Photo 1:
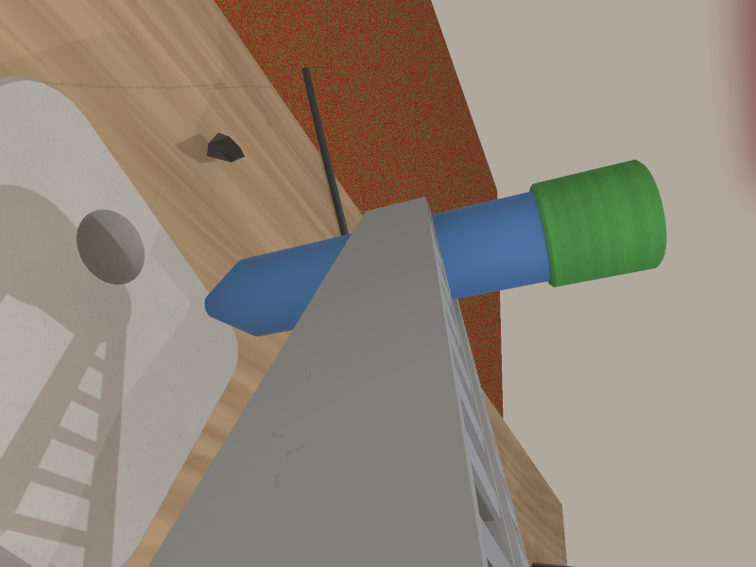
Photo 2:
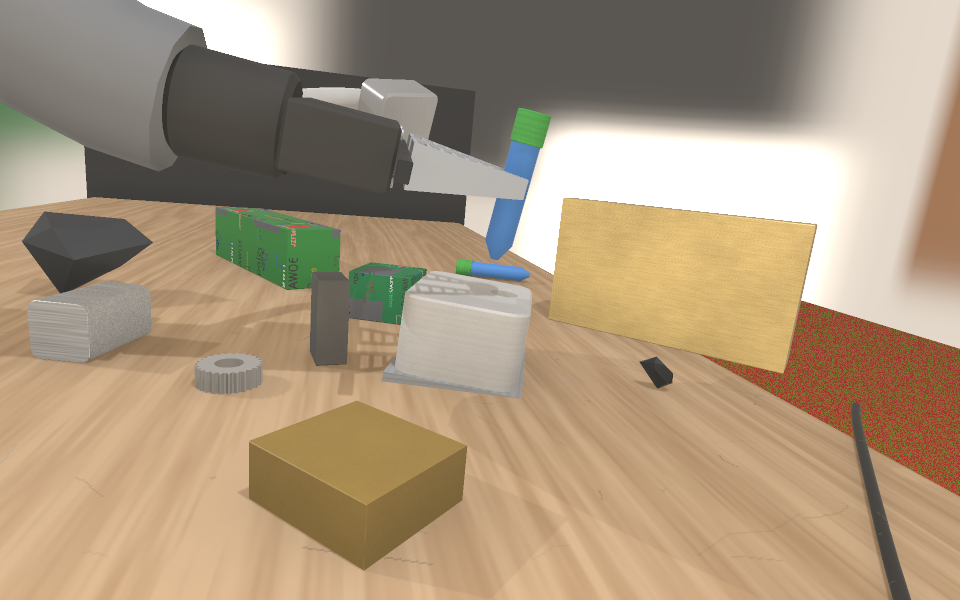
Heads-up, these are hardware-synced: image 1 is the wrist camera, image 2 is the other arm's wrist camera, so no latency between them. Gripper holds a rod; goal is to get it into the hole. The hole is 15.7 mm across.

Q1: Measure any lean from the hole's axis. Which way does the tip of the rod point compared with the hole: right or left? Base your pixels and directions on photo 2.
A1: Left
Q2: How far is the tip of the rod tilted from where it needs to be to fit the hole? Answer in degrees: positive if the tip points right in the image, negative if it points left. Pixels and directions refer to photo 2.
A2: -6°
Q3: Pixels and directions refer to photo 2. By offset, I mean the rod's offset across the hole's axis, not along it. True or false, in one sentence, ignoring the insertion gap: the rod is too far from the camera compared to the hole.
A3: False, it is not too far from the camera.
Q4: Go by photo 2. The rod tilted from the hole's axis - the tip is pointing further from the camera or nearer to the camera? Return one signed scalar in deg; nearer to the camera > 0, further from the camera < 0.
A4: -4
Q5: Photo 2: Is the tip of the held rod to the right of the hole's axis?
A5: no
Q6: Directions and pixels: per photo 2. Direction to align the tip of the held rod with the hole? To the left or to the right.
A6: right
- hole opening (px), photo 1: (113, 247)
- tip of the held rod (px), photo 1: (211, 306)
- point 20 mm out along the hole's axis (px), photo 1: (189, 224)
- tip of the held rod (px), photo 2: (494, 258)
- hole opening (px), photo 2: (504, 293)
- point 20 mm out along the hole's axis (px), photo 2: (510, 259)
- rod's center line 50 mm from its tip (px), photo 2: (520, 166)
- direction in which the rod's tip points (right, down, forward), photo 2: [-0.26, 0.92, 0.29]
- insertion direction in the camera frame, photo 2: [-0.16, 0.96, 0.22]
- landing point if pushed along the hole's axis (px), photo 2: (487, 296)
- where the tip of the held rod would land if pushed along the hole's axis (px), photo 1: (131, 323)
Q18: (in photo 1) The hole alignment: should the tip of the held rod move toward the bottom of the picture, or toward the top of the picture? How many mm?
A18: up, 16.0 mm
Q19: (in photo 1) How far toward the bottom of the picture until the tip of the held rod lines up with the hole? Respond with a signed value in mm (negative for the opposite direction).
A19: -16.0
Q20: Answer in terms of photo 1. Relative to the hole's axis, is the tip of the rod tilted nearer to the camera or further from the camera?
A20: nearer
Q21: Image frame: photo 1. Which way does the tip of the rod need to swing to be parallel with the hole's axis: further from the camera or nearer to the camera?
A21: further
